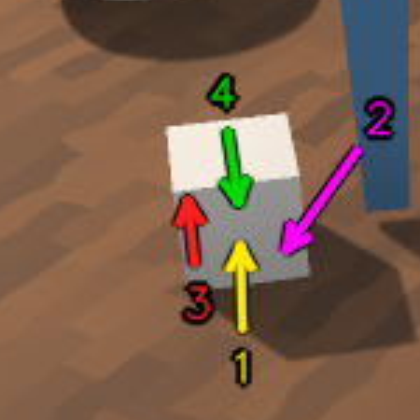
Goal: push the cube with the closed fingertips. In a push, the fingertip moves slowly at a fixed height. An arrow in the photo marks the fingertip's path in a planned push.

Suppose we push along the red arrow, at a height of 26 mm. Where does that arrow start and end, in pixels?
From (194, 263) to (187, 200)

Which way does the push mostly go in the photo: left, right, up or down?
up

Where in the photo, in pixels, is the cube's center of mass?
(238, 201)

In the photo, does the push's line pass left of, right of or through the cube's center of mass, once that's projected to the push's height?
Left of it

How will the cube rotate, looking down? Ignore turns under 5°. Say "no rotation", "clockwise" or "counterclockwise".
clockwise
